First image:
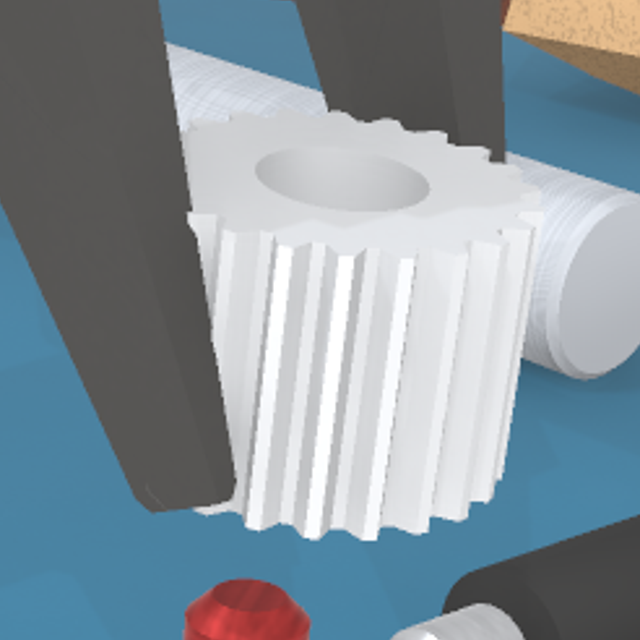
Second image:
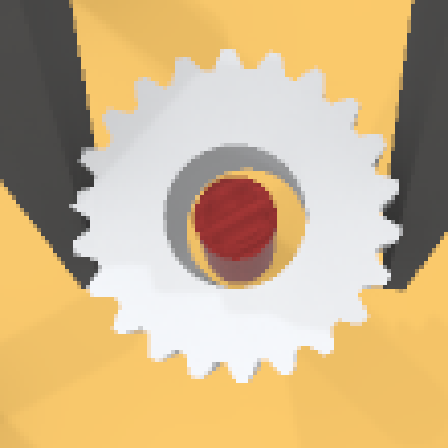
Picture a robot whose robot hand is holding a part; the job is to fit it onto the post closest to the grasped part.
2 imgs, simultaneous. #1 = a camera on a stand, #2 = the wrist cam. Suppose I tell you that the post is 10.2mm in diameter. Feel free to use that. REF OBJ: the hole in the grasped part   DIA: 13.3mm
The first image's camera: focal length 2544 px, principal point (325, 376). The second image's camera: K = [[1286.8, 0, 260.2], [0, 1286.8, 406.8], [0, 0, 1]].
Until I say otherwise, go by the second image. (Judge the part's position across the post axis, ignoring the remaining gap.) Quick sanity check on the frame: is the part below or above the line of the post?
Below
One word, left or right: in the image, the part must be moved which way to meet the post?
left
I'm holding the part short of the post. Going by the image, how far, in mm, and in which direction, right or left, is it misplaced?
1.5 mm, right
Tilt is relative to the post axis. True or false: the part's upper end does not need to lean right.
false
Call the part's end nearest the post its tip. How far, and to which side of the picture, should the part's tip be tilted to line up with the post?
2° to the left
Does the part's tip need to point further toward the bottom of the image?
Yes
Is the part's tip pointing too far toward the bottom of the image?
No
